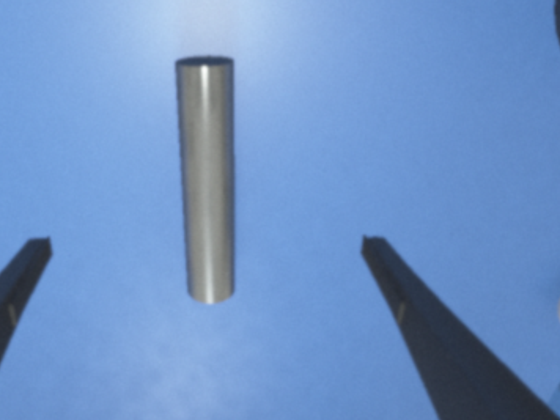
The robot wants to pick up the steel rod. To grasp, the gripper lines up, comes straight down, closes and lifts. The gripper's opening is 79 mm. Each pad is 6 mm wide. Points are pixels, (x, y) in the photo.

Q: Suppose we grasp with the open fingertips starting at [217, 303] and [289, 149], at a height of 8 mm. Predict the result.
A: It slips out as the fingers close.
